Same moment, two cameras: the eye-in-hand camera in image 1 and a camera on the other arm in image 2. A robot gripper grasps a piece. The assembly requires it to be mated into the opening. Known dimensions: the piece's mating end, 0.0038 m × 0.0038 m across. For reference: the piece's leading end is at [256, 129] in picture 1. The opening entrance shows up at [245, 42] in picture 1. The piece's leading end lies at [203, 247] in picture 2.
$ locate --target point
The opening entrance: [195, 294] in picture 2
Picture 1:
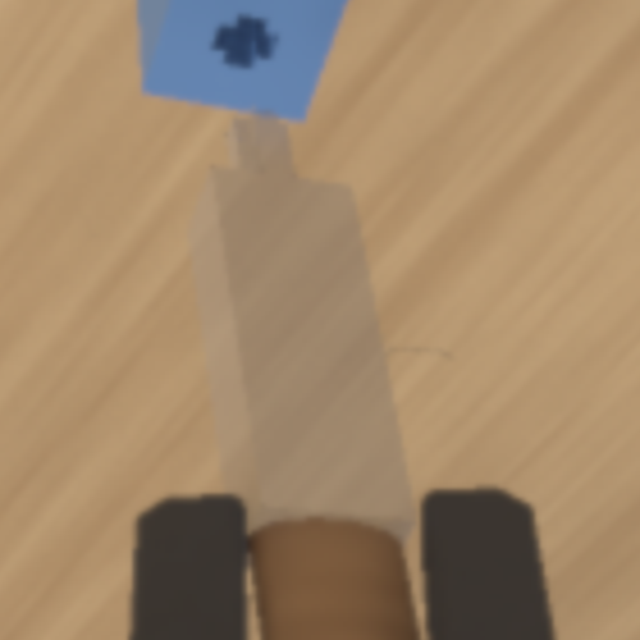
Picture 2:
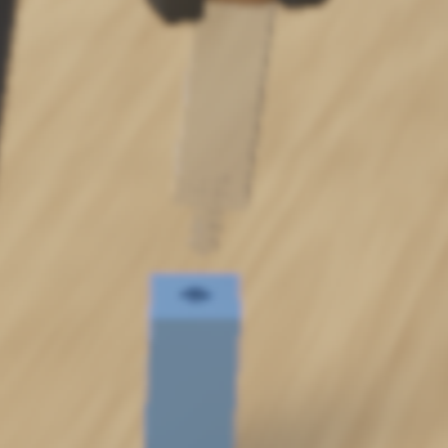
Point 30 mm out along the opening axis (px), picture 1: [274, 349]
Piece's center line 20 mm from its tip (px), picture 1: [293, 349]
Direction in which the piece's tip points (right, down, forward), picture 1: [-0.12, -0.80, 0.58]
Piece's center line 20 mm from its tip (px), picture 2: [221, 110]
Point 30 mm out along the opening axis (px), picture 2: [206, 85]
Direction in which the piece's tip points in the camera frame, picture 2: [-0.17, 0.93, 0.32]
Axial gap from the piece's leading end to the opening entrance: 7.6 mm
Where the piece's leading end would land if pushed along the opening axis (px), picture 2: [200, 299]
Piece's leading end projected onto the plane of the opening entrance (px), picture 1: [249, 57]

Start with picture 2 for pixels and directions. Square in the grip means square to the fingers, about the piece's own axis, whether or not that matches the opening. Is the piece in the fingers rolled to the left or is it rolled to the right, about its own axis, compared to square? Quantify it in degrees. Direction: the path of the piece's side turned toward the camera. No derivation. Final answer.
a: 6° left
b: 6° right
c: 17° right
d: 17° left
d

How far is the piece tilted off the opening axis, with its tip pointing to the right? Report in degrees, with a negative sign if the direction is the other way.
-4

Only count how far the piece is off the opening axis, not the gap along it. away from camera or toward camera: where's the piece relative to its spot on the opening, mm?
toward camera, 1.2 mm

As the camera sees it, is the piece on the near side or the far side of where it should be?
the near side

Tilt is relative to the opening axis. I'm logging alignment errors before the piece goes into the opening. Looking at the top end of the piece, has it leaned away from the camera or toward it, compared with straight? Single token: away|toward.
toward

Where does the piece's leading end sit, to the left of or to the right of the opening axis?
Right

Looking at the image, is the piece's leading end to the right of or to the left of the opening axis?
Right

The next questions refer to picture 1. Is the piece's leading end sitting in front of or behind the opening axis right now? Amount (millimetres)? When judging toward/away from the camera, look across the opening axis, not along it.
Behind, 1.4 mm

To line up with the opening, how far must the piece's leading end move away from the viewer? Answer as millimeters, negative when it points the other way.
-1.4
